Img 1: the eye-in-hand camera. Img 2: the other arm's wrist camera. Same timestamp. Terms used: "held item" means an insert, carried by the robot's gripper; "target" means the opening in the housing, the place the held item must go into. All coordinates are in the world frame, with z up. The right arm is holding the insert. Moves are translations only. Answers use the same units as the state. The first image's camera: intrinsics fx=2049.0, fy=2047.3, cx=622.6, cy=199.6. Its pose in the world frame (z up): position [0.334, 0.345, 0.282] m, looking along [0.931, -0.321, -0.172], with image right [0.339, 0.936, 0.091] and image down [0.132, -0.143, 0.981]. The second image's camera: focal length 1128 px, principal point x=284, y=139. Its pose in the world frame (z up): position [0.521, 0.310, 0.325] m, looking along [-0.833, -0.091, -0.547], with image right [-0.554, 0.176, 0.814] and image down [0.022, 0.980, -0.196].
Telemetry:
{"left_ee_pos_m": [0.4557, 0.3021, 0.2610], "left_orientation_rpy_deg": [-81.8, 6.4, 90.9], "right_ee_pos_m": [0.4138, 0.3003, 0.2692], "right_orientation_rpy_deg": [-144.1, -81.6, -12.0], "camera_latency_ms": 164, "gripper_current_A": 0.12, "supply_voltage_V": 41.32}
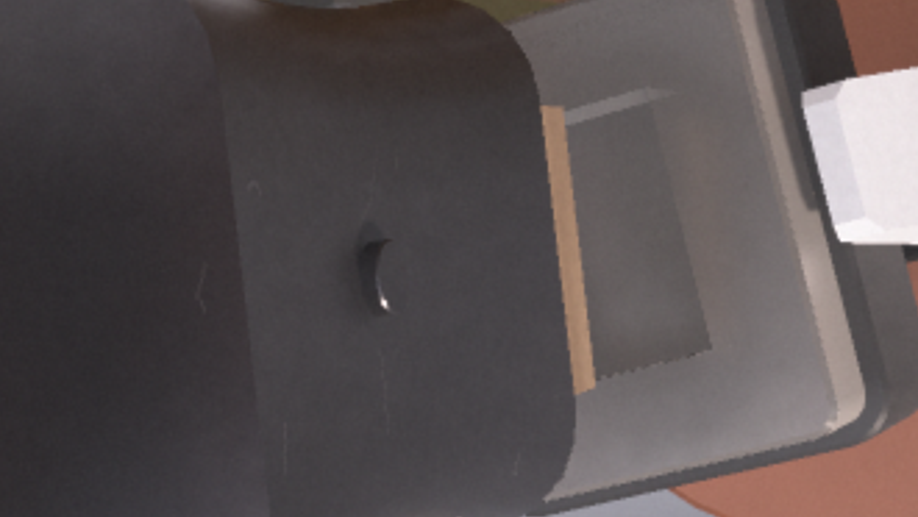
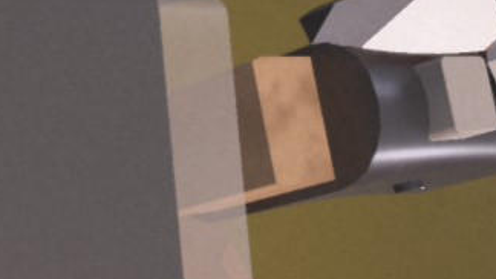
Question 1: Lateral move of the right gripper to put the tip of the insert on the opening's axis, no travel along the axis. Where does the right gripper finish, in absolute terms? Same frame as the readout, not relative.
[0.4138, 0.3024, 0.2690]

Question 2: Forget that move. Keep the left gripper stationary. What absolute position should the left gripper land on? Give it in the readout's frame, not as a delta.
[0.4557, 0.3021, 0.2610]

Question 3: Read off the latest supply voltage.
41.32 V
